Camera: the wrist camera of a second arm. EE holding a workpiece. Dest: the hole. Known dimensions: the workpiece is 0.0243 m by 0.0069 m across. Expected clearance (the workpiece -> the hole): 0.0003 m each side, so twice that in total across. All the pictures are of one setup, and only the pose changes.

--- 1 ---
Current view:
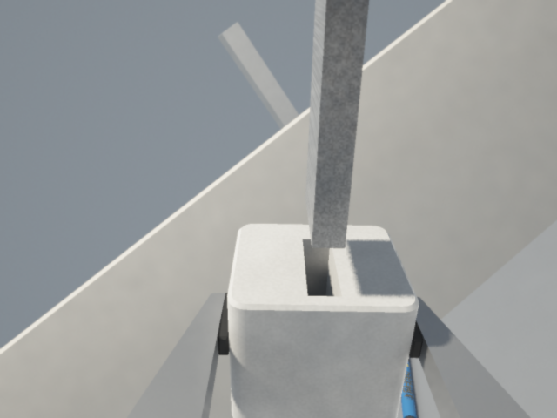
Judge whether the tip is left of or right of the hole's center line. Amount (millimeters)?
0 mm
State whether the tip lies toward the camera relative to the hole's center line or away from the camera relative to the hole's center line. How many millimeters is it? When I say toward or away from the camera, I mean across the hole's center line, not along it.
0 mm
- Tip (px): (323, 221)
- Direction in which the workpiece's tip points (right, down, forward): [-0.02, 0.90, 0.44]

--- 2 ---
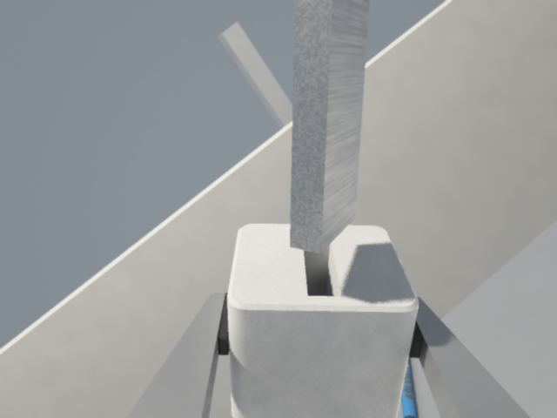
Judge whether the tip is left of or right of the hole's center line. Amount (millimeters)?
Right, 1 mm
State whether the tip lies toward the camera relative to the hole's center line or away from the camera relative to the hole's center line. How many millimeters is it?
Toward, 3 mm
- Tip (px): (325, 232)
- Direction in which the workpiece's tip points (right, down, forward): [-0.01, 0.95, 0.30]

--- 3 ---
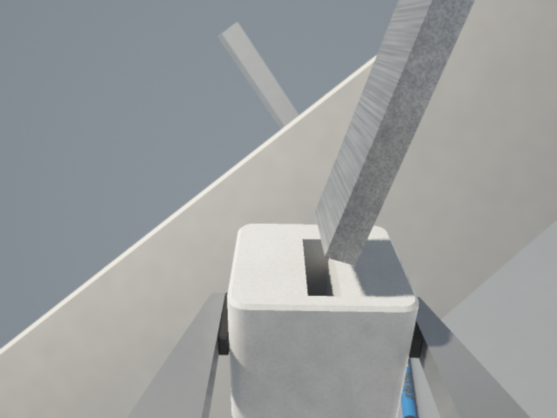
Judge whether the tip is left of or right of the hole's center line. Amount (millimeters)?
Right, 2 mm
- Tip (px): (332, 237)
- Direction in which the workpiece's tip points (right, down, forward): [-0.32, 0.88, 0.34]

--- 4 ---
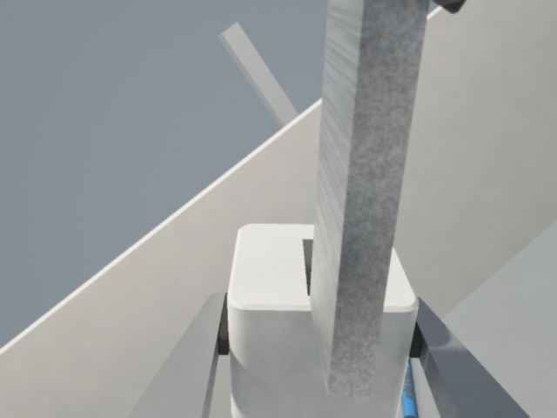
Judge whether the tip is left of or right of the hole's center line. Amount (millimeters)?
Right, 5 mm
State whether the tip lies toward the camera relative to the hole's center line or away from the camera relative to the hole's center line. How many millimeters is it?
Toward, 29 mm
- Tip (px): (335, 343)
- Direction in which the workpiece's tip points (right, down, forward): [-0.02, 0.90, 0.44]

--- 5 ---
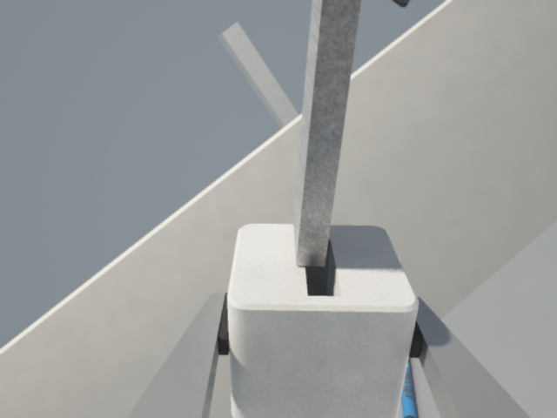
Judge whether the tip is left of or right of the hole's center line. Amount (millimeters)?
Left, 4 mm
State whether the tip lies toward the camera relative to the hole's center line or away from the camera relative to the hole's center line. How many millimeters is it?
Away, 10 mm
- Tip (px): (307, 239)
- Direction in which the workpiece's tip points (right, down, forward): [-0.06, 0.88, 0.48]

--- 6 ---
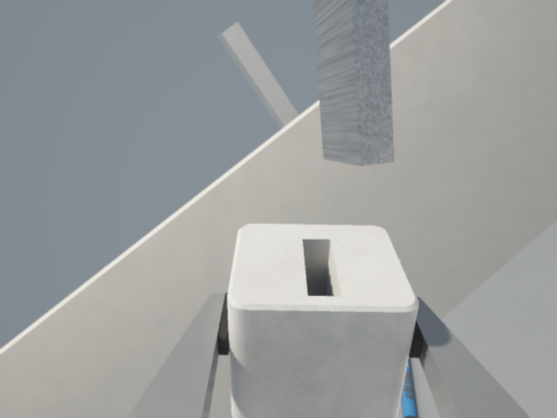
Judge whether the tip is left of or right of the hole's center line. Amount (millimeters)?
Right, 6 mm
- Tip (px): (354, 160)
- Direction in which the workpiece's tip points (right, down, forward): [0.09, 0.98, 0.19]

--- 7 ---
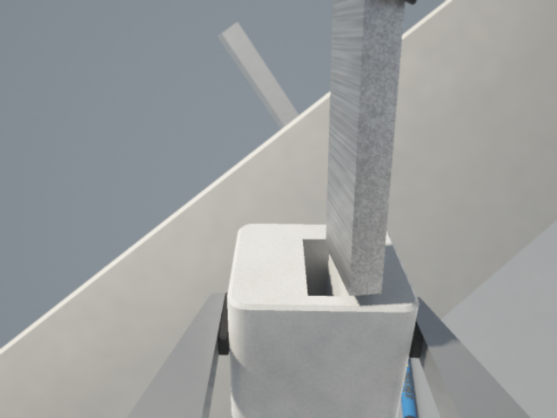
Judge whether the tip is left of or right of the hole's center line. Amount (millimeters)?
Right, 7 mm
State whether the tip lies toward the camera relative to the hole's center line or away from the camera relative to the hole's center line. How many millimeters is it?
Toward, 2 mm
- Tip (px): (350, 268)
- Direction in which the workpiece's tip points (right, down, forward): [0.01, 0.93, 0.35]

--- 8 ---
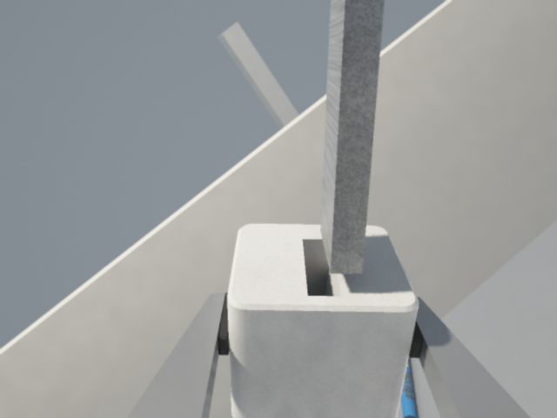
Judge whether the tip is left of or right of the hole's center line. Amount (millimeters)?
Right, 4 mm
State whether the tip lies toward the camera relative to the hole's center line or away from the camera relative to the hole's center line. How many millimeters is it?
Away, 1 mm
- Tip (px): (339, 250)
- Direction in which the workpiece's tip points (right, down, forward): [-0.01, 0.94, 0.33]
